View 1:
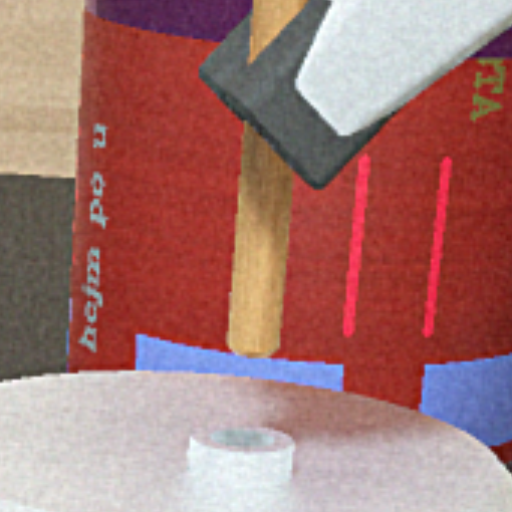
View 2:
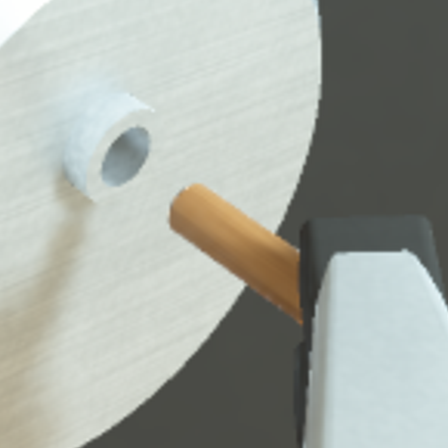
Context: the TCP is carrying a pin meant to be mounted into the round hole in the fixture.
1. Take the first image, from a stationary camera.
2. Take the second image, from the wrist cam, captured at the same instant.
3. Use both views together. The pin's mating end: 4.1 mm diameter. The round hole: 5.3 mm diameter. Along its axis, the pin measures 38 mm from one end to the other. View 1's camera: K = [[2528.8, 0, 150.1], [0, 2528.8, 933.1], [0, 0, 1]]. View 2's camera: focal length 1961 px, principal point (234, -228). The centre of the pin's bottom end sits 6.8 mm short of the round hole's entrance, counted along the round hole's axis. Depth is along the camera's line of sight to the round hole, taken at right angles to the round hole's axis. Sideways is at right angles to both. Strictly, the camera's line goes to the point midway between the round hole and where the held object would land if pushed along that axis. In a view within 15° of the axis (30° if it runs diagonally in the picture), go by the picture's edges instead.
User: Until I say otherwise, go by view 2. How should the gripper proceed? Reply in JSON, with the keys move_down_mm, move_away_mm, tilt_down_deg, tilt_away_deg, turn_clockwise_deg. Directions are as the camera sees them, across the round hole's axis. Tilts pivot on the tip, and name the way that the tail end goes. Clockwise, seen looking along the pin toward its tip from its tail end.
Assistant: {"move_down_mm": -0.4, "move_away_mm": 0.1, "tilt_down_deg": 0, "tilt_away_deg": 0, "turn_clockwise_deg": 0}
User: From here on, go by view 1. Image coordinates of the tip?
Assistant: (252, 354)
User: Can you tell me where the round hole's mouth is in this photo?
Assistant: (241, 438)
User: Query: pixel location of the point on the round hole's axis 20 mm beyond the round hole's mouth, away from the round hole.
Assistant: (261, 183)
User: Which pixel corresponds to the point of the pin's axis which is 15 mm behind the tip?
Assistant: (268, 160)
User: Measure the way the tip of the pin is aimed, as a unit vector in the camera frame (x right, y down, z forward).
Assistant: [-0.06, 0.89, 0.45]
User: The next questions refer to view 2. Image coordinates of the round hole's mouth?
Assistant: (126, 157)
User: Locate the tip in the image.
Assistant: (182, 203)
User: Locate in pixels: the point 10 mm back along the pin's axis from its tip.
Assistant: (275, 270)
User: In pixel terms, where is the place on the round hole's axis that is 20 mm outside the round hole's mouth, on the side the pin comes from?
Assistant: (311, 289)
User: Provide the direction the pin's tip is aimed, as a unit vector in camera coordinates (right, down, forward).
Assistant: [-0.71, -0.35, 0.61]
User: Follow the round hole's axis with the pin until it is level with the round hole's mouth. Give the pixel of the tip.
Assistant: (122, 160)
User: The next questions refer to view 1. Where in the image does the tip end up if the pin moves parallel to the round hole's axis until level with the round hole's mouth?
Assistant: (245, 437)
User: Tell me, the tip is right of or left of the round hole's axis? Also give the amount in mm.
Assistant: 0.3 mm right
